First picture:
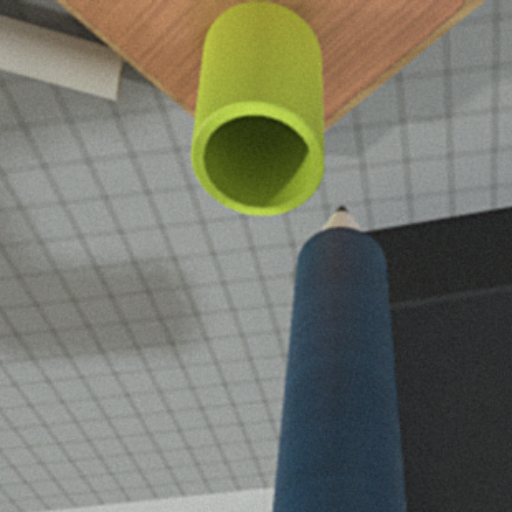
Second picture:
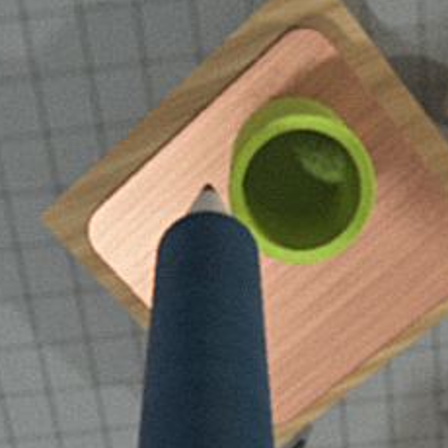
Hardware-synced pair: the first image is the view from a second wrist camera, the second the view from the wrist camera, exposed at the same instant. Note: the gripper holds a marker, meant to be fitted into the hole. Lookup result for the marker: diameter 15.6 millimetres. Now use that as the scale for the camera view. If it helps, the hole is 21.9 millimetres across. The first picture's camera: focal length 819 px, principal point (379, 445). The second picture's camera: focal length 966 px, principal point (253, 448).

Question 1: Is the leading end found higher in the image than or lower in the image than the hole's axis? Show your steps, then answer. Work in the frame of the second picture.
Leading end at (208, 187), hole at (301, 191)
Gap along the axis ≈ 11.6 mm
Pushed straight in, it lands at (210, 176)
Its miss has a component of 14.6 px up in the image
Scale that way ≈ 5.64 px/mm
Offset = 14.6 / 5.64 = 2.6 mm
=> Higher
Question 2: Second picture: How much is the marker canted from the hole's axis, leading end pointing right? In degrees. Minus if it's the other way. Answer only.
-1
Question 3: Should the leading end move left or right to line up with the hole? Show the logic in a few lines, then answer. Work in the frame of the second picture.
Leading end at (208, 187), hole at (301, 191)
Gap along the axis ≈ 11.6 mm
Pushed straight in, it lands at (210, 176)
Its miss has a component of 90.9 px left
Scale that way ≈ 5.51 px/mm
Offset = 90.9 / 5.51 = 16.5 mm
=> Right
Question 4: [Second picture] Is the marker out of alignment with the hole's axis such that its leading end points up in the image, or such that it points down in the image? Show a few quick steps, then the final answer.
Leading end at (208, 187)
50 mm back along its center line: (207, 351)
If it were straight, that would be at (193, 253)
The difference has a component of 101.3 px down in the image
At about 7.71 px/mm, that's 101.3 / 7.71 = 13.1 mm
Its back end leans asin(13.1 / 50) = 15° that way, so its leading end points up in the image
=> Up
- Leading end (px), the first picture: (341, 209)
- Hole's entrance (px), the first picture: (258, 163)
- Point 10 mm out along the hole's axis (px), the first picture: (257, 195)
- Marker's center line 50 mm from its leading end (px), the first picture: (340, 345)
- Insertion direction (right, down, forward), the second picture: [-0.01, -0.41, 0.91]
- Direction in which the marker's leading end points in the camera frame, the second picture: [-0.03, -0.63, 0.77]
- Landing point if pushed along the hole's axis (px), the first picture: (340, 172)
